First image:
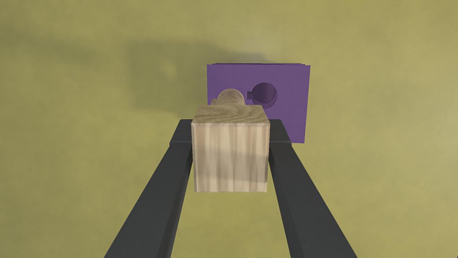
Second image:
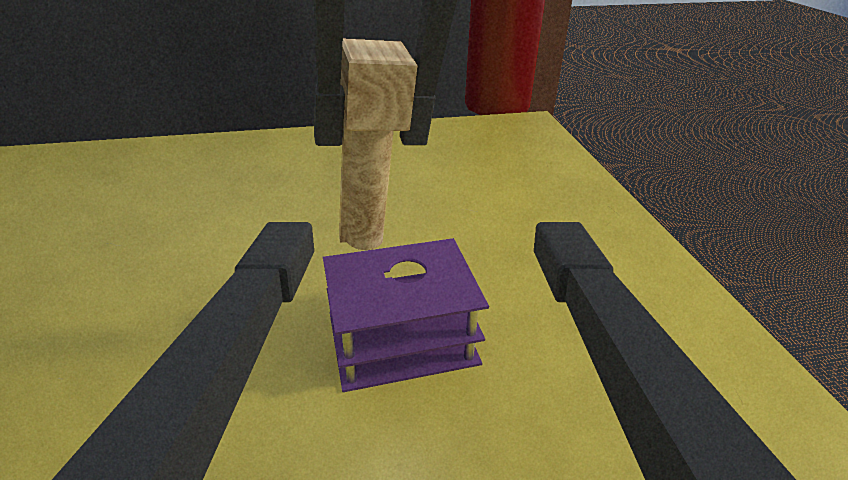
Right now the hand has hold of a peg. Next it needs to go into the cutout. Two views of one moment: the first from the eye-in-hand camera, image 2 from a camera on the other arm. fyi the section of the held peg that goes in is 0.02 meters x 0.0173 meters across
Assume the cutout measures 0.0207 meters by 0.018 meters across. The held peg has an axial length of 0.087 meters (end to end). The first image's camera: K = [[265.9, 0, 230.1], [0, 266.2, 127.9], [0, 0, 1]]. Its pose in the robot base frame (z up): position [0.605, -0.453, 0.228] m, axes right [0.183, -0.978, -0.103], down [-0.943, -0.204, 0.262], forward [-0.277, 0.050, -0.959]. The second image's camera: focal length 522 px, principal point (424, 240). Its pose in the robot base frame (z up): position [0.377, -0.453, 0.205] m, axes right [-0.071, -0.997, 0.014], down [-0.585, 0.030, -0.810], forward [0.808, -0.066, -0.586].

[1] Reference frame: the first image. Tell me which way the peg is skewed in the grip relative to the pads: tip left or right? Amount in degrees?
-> 0°
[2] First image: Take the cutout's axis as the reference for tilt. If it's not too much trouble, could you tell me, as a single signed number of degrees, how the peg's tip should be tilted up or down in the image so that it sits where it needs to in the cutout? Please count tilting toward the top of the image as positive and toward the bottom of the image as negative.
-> -3°
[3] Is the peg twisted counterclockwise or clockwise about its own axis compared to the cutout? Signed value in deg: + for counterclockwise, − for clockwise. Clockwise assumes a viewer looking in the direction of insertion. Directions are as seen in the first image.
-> 0
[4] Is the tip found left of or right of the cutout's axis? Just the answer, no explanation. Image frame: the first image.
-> Left
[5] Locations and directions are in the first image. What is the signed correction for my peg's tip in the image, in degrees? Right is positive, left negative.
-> 6°
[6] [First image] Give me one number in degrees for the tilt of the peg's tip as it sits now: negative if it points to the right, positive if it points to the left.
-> +6°
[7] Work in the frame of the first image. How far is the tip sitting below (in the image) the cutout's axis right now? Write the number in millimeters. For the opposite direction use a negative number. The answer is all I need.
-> +1
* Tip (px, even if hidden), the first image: (230, 102)
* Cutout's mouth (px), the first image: (263, 95)
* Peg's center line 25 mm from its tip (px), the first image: (230, 111)
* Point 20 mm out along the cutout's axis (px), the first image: (264, 100)
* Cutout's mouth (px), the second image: (407, 270)
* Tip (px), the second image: (364, 239)
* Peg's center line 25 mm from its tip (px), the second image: (367, 193)
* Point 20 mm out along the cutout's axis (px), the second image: (407, 237)
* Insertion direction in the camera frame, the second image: [-0.01, 0.81, 0.59]
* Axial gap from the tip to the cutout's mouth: 23 mm
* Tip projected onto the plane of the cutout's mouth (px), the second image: (366, 277)
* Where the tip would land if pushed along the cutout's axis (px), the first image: (234, 96)
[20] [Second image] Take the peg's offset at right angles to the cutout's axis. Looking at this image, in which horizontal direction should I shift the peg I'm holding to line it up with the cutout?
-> To the right.
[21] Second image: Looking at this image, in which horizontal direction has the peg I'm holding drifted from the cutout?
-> To the left.
